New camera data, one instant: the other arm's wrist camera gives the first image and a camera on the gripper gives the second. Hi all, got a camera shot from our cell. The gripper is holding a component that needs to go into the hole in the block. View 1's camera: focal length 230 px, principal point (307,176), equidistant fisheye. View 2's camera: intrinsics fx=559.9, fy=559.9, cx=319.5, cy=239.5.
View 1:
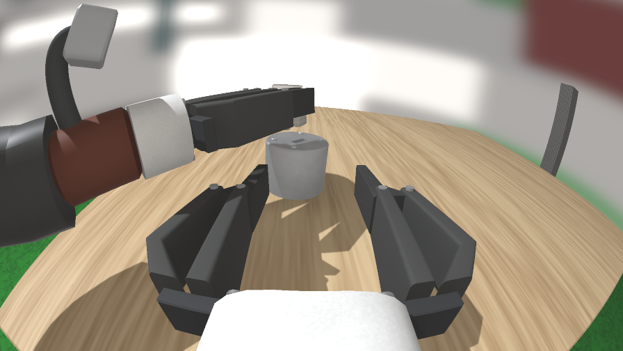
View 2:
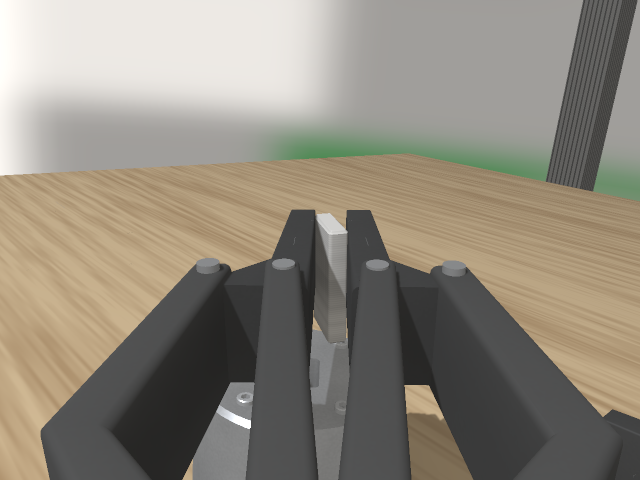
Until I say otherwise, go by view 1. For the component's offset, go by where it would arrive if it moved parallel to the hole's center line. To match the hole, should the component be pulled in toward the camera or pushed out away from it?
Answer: Pushed out
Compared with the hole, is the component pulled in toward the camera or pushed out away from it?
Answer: Pulled in
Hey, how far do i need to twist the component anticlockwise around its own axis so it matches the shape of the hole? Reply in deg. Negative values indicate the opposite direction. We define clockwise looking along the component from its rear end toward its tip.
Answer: -17
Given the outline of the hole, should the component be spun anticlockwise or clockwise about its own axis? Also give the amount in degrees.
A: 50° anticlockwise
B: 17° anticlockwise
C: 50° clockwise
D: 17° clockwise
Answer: D
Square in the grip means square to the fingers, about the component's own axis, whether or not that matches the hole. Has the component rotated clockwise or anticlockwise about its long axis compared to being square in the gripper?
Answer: Anticlockwise
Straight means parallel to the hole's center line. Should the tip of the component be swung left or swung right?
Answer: It should be swung left.
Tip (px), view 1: (300,125)
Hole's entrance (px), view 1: (299,140)
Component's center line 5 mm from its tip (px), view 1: (300,119)
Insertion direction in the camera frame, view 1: [-0.08, 0.89, 0.44]
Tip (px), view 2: (329,330)
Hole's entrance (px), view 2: (308,371)
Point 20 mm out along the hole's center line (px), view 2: (313,311)
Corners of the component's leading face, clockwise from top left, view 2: (316,319), (328,318), (343,341), (330,343)
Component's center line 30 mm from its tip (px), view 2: (330,231)
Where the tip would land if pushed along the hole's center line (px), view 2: (324,382)
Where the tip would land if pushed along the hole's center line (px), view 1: (299,143)
